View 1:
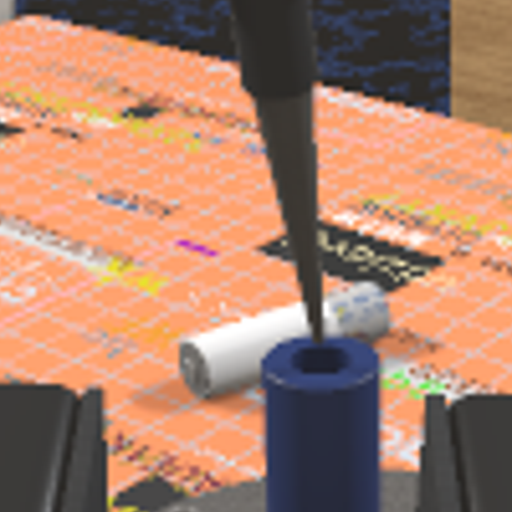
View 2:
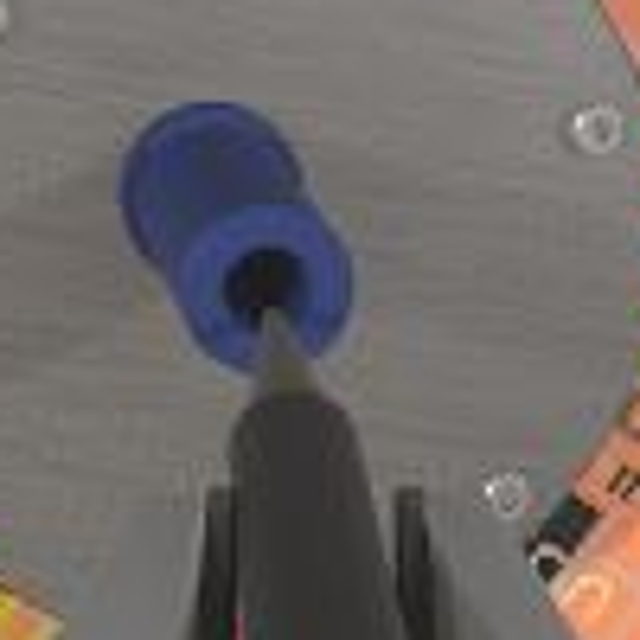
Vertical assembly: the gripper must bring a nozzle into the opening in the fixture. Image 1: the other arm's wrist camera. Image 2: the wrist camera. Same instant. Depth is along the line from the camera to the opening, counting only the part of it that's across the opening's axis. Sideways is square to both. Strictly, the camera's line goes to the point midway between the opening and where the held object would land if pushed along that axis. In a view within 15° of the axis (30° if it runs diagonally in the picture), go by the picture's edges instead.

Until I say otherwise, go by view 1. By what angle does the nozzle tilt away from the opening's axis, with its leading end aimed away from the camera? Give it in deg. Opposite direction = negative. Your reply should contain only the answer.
-1

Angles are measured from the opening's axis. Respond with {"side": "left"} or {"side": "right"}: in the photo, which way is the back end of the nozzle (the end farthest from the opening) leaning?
{"side": "left"}

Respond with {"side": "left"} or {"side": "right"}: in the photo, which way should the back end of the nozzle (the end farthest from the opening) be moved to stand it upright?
{"side": "right"}

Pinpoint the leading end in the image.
(318, 341)

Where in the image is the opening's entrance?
(320, 360)

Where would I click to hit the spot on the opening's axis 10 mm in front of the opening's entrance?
(319, 301)

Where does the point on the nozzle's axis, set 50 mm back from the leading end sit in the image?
(272, 26)

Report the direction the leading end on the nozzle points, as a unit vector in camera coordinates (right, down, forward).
[0.12, 0.89, 0.43]

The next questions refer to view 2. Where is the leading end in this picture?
(273, 317)

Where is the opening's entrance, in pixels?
(268, 291)

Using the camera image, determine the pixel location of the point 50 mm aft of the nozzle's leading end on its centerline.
(299, 486)

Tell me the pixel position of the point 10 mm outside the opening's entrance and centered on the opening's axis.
(283, 318)

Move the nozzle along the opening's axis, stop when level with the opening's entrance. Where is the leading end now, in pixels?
(266, 306)

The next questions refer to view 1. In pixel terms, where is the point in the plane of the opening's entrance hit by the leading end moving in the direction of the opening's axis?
(319, 364)

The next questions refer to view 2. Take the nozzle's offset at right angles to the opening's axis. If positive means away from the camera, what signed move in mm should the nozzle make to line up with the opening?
-1.3 mm

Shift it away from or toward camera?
Toward
